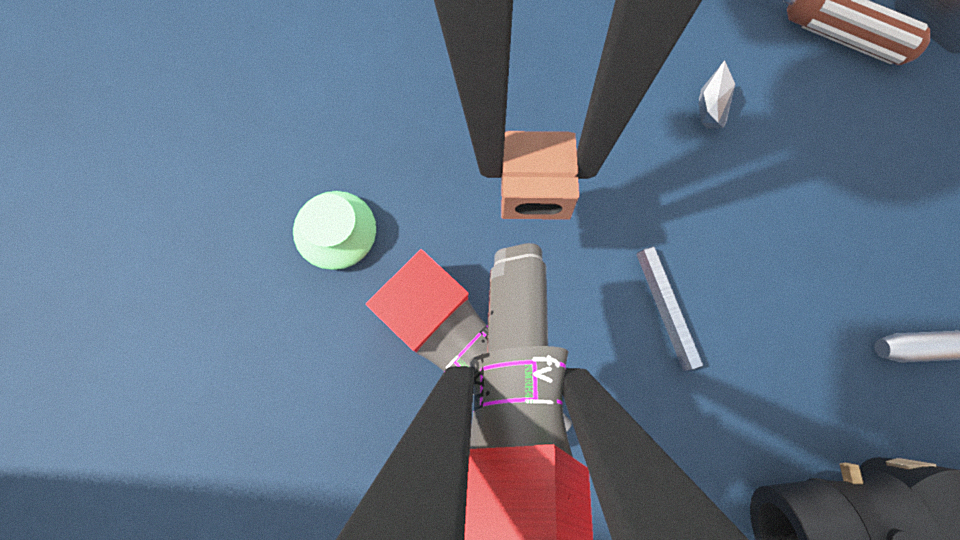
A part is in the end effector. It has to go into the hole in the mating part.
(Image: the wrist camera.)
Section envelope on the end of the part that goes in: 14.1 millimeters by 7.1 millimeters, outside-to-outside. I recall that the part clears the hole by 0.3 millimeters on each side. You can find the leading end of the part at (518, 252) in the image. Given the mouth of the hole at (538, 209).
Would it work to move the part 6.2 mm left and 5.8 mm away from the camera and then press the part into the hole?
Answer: Not yet. That move goes the wrong way. Tilt the part's rear end 12° away from the camera, pivoting on its tip. Roll it 26° clockwise, as seen from its rear end. Move the part 6.2 mm right and 5.8 mm away from the camera. Then push it straight in.

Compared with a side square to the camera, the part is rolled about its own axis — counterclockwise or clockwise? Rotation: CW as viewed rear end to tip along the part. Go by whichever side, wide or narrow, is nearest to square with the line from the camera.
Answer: counterclockwise

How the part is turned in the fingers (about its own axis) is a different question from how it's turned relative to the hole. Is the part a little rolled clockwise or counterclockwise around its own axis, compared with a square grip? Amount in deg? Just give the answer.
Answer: 26° counterclockwise
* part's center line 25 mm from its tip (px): (517, 332)
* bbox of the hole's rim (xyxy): [514, 203, 562, 214]
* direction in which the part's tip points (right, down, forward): [0.05, -0.85, 0.52]
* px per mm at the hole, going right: 3.3

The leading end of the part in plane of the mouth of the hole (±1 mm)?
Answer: no
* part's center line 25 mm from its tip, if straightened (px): (519, 338)
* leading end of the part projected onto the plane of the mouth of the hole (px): (517, 200)
